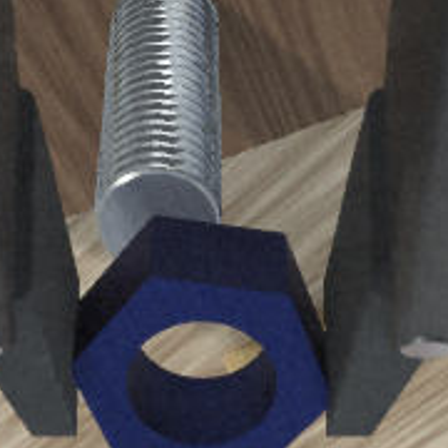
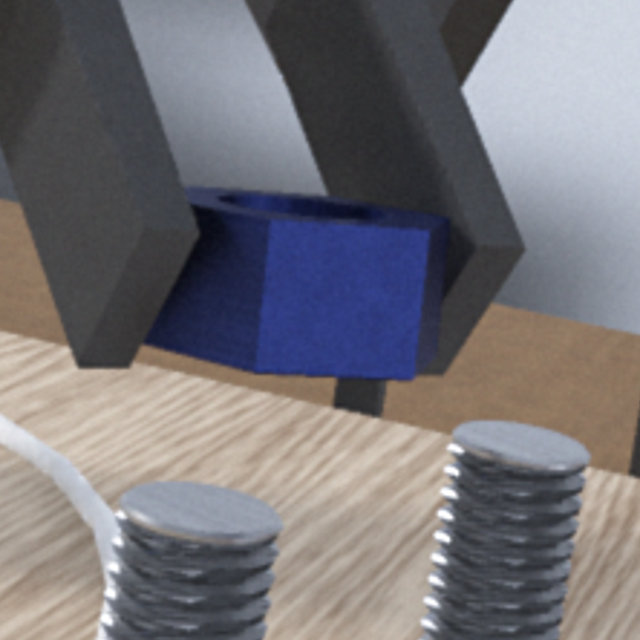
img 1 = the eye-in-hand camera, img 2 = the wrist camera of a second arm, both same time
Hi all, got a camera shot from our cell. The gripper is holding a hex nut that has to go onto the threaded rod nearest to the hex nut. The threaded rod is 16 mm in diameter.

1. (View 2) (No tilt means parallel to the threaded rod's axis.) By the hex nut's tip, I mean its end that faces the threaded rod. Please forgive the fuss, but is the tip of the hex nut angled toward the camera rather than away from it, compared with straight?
Yes
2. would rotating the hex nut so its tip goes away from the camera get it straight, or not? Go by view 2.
yes
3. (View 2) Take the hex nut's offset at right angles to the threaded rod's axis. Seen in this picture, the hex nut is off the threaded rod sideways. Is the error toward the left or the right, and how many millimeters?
Toward the right, 6.0 mm
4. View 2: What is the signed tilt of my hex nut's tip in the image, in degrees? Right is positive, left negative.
2°
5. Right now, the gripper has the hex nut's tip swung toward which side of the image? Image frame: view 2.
Right
